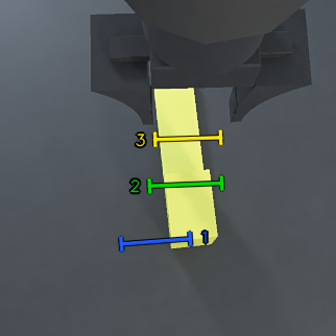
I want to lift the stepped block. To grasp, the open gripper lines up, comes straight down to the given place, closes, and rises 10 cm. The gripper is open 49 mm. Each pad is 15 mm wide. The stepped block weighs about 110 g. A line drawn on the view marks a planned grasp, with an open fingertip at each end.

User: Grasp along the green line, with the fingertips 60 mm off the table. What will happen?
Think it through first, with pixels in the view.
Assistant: Open fingertips: [149, 185] and [221, 183]
Way in: clear.
The fingers overlap it by 7 mm from their tips.
Width at the pads: 30 mm
Once gripped, the pads press on it head-on.
Weight: about 110 g
Center of mass: [185, 186], 3 mm horizontally from the middle of where it's gripped
The pads can hold that.
Answer: It's held firmly, and lifts cleanly.
